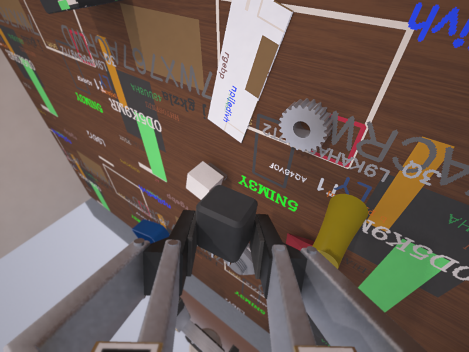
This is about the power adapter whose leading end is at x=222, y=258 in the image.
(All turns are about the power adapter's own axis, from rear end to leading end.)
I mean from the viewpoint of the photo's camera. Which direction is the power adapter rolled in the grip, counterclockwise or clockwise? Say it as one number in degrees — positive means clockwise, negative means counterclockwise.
28
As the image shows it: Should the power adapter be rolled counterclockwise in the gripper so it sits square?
Yes
